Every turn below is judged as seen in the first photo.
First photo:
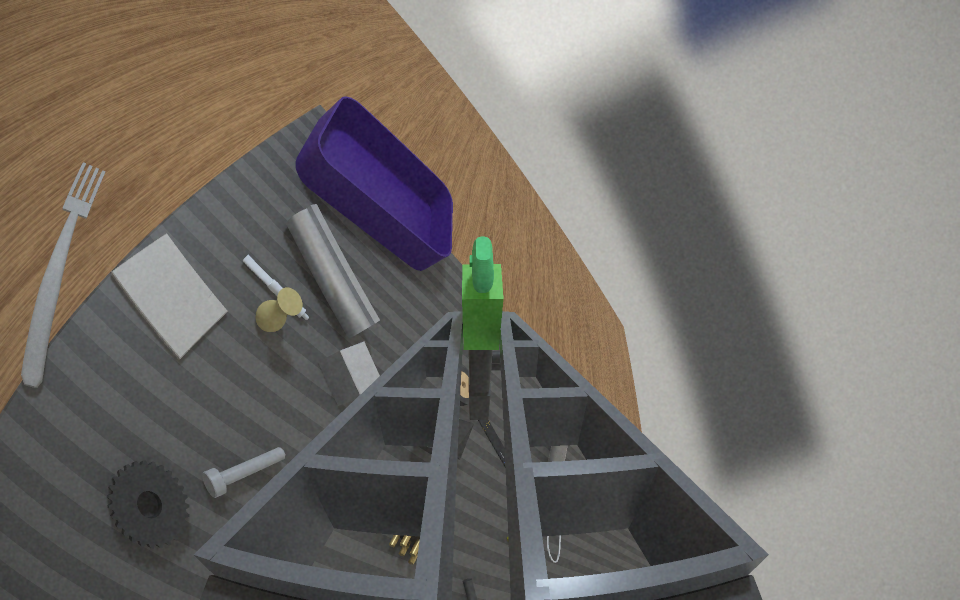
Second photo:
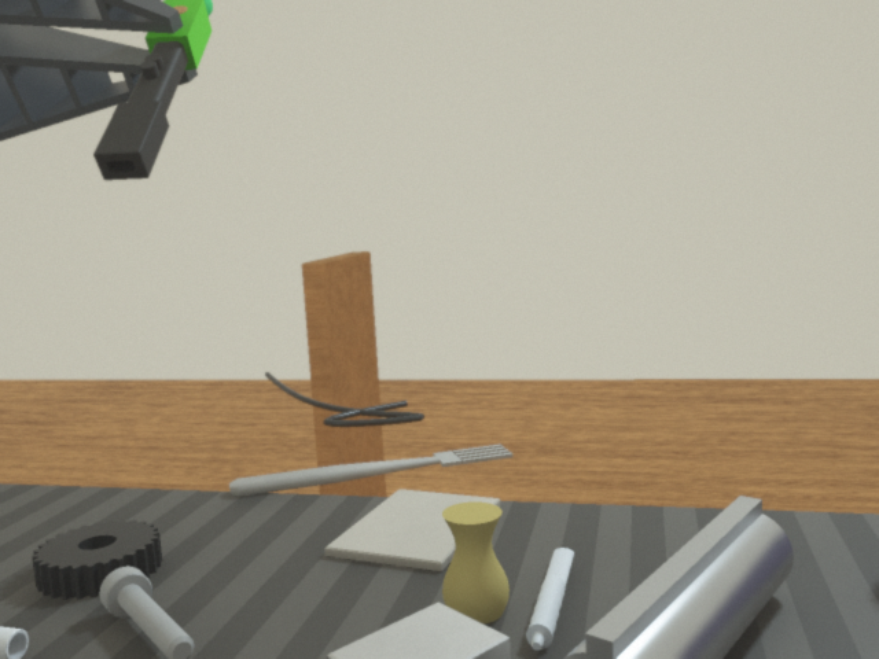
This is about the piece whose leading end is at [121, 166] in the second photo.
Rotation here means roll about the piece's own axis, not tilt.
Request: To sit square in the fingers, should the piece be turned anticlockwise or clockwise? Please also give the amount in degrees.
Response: 1 deg clockwise
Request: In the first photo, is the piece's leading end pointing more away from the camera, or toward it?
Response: Away
